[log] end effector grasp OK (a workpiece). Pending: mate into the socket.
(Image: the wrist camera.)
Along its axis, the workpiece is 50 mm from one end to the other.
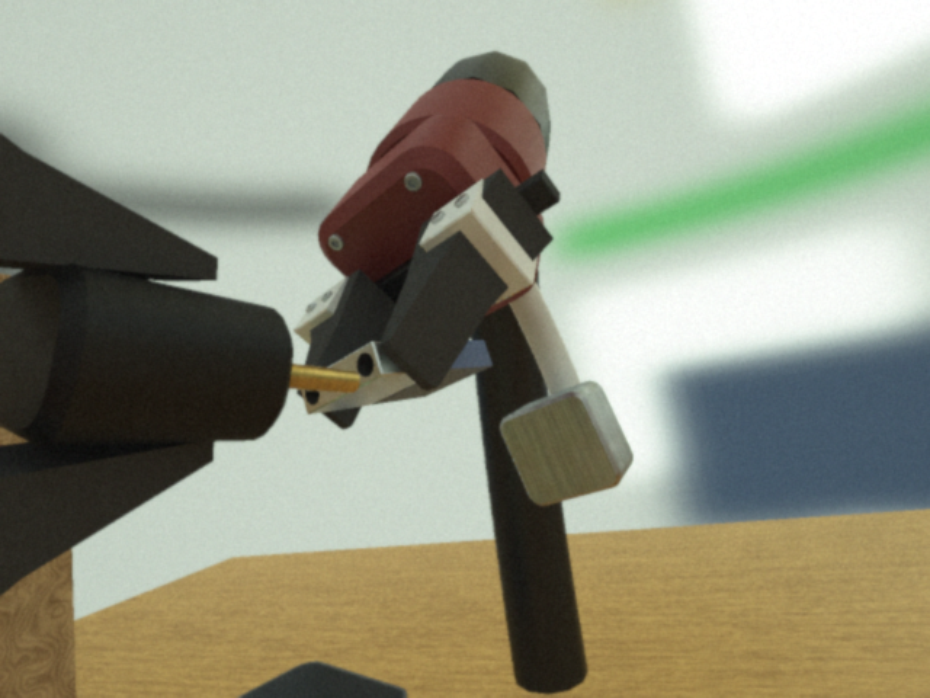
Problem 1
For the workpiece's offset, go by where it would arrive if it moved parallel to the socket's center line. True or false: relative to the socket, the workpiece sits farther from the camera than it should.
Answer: False
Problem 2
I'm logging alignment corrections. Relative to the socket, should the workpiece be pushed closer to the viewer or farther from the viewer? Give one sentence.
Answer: It should be pushed farther from the viewer.
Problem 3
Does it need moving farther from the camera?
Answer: Yes.
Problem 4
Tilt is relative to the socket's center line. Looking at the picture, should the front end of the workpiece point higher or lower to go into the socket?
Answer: higher
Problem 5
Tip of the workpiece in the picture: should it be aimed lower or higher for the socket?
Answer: higher
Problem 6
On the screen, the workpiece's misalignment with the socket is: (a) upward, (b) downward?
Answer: (a) upward
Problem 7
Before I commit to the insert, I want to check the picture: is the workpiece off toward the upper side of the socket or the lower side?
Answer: It's off toward the upper side in the picture.
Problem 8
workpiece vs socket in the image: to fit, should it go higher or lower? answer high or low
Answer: low
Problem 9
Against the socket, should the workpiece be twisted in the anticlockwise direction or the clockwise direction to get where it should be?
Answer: anticlockwise
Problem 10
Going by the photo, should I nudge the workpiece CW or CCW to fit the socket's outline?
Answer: Nudge it 25° CCW.
